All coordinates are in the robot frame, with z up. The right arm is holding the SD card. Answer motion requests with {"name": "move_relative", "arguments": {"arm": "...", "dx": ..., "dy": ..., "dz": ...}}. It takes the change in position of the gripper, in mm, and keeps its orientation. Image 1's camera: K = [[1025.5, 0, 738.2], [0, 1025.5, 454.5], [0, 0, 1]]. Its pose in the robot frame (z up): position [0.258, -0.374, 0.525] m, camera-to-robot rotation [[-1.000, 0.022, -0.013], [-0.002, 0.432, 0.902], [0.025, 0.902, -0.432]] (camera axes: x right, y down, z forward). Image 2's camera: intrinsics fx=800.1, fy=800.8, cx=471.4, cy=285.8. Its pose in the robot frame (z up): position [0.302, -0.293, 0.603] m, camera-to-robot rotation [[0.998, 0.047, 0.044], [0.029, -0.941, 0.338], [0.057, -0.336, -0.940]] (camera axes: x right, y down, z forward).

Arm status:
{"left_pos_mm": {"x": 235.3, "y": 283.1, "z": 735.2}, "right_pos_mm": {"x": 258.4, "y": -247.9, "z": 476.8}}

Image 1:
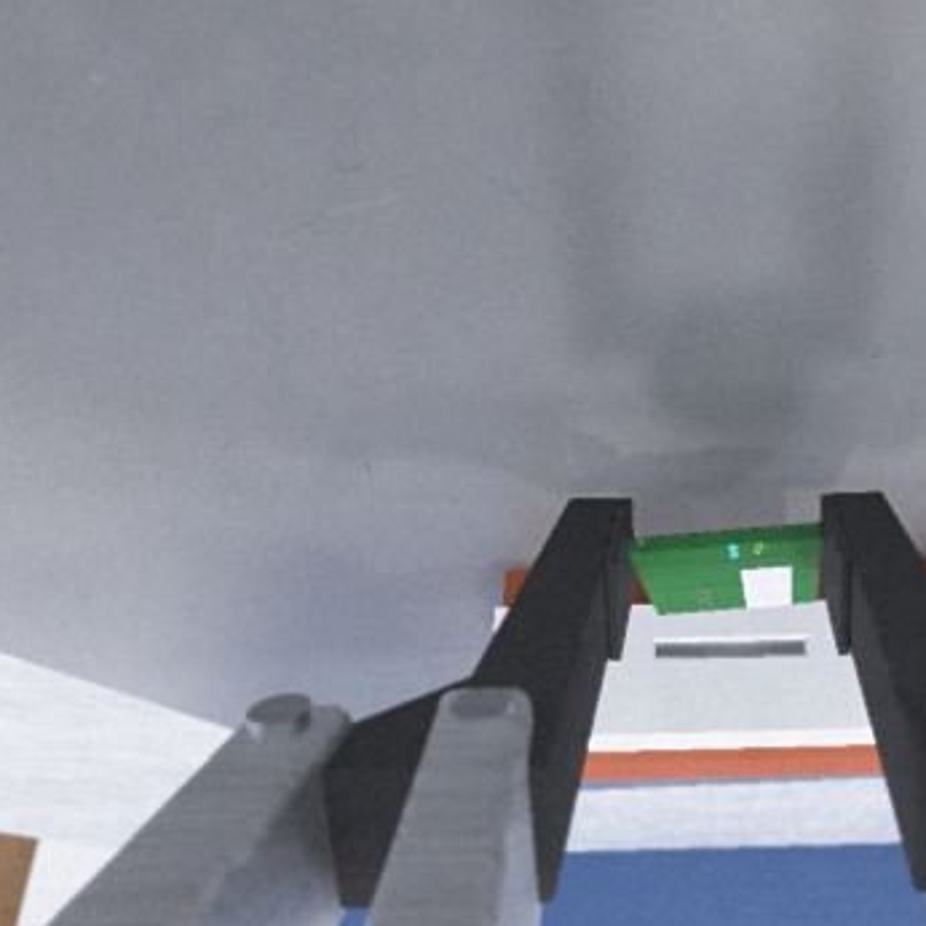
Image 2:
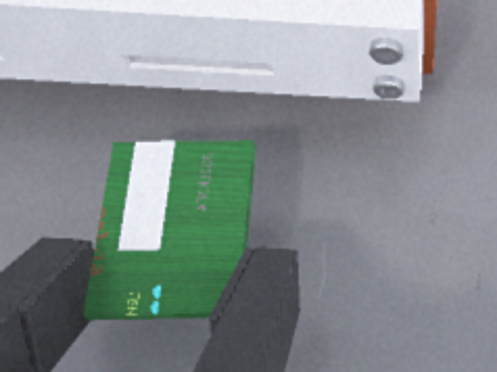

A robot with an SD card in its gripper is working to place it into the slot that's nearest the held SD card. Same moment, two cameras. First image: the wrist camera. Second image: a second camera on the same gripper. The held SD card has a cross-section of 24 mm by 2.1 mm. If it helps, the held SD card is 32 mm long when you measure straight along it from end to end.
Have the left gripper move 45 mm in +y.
{"name": "move_relative", "arguments": {"arm": "left", "dx": 0.0, "dy": 45.0, "dz": 0.0}}
